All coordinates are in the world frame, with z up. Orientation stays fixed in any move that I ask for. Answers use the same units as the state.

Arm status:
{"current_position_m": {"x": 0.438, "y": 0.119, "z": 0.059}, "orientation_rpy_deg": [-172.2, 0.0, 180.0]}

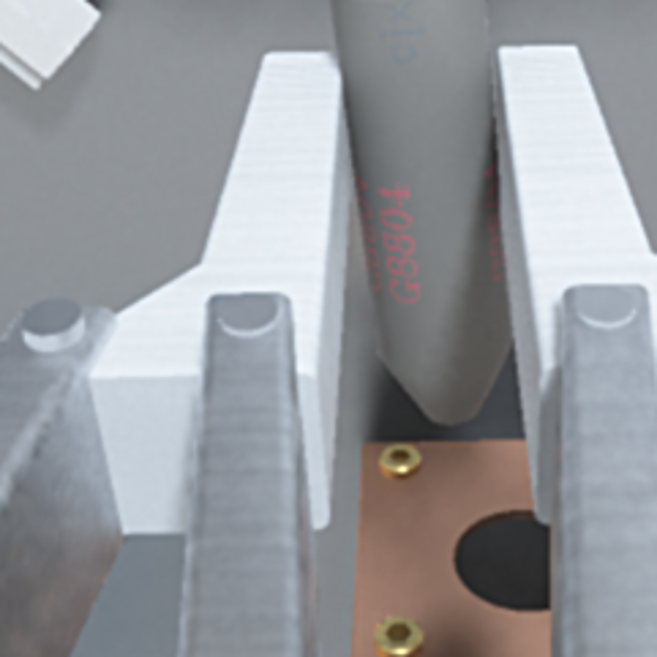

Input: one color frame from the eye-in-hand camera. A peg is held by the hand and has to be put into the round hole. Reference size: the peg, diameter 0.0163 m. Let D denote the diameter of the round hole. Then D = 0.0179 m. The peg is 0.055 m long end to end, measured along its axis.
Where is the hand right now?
{"x": 0.438, "y": 0.119, "z": 0.059}
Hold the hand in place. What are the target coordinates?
{"x": 0.438, "y": 0.119, "z": 0.059}
